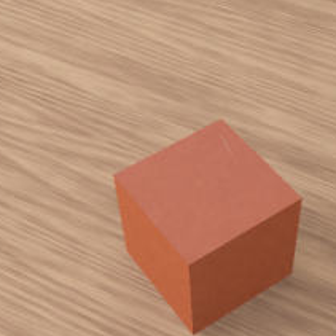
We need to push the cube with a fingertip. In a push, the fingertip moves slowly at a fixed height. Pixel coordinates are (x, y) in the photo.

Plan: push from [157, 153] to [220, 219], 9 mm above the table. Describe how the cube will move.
It slides, and turns clockwise by about 45° (seen from above).
